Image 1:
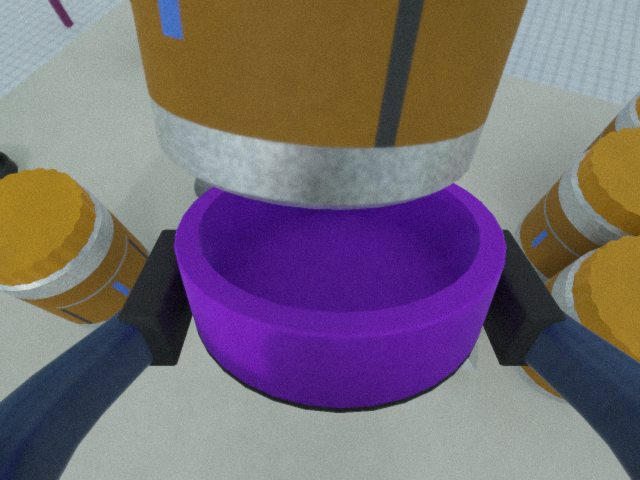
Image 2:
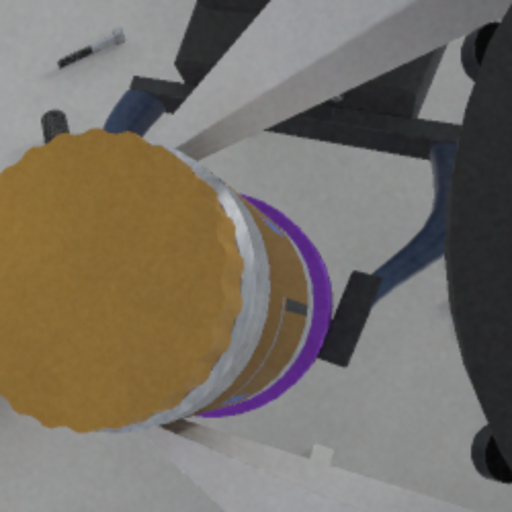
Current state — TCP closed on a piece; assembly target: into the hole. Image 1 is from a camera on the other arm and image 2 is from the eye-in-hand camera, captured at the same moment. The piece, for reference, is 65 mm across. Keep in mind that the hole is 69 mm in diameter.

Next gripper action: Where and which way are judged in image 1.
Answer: Tilt the piece's back end 4.8 degrees to the left, pivoting on its leading end. Move the piece 5 mm to the right and 2 mm further from the camera. Then slide it straight in.
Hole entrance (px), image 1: (336,214)
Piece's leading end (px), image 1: (316,136)
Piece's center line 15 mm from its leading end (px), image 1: (321,62)
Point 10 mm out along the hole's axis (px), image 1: (337,178)
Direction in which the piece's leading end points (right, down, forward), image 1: [-0.07, 0.80, 0.59]
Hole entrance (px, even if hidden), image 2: (200,304)
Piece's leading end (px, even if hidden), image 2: (201,304)
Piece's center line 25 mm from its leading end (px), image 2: (173,298)
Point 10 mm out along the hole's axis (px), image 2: (193,304)
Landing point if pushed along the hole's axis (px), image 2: (216,304)
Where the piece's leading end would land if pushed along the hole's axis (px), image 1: (317,218)
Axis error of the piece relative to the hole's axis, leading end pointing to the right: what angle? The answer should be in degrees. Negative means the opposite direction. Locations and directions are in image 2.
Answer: 3.9
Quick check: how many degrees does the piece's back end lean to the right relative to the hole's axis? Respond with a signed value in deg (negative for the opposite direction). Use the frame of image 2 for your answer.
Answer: -3.9
